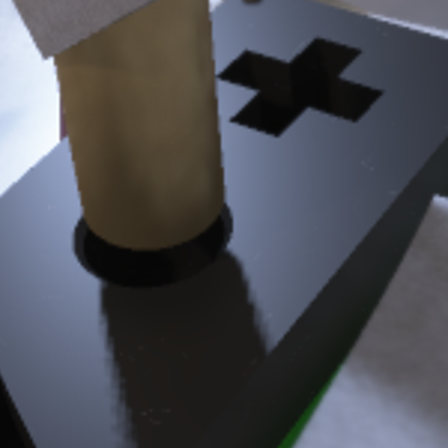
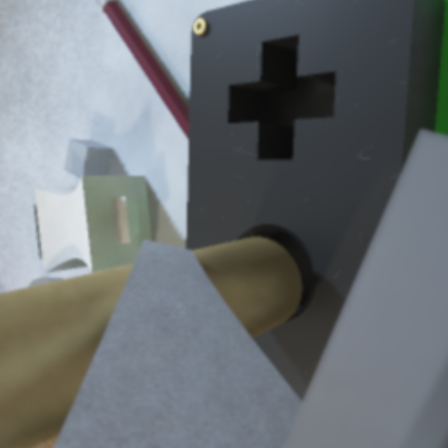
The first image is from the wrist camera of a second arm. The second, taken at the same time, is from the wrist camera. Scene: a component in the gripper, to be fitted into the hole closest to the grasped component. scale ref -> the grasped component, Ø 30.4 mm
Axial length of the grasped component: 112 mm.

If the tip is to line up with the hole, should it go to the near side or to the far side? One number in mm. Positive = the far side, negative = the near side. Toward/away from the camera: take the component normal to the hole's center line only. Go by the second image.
+2

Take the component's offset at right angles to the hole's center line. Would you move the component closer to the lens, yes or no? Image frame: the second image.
No

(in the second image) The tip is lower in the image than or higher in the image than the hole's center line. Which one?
Lower

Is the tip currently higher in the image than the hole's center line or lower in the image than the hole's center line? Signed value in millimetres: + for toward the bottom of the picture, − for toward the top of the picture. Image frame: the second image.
+2

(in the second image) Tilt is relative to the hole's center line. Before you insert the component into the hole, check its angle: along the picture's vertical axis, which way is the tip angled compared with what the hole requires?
Up

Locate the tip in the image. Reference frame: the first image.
(153, 197)

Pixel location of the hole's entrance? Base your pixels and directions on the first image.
(152, 230)

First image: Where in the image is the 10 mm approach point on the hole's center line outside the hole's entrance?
(146, 195)

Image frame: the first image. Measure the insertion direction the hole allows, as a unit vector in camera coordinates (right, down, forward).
[0.00, 0.70, 0.71]

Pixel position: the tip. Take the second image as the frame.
(259, 282)

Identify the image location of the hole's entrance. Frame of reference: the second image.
(269, 273)

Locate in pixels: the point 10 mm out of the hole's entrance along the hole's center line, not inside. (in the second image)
(253, 277)

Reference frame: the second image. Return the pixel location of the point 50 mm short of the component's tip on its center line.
(163, 315)

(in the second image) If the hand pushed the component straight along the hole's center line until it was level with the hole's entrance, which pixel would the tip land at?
(276, 277)

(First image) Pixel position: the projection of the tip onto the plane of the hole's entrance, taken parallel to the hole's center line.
(160, 237)

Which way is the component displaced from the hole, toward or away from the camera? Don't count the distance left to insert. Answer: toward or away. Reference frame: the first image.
toward

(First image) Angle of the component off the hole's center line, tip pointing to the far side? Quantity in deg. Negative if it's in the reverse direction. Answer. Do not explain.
+3

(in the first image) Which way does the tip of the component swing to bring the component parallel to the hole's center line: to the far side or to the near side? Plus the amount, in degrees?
Near side, 3°
